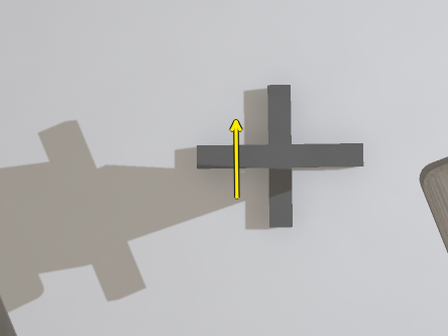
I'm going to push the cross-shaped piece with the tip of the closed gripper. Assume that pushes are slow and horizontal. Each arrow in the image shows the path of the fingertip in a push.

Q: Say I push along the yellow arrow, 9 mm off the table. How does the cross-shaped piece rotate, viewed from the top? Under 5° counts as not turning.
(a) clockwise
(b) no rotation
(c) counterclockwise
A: a
